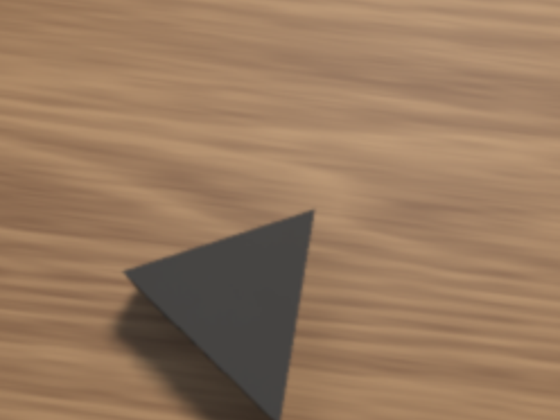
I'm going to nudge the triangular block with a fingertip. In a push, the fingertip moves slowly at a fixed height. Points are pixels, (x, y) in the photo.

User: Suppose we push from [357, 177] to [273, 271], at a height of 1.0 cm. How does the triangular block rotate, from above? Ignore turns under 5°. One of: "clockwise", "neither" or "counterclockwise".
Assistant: neither
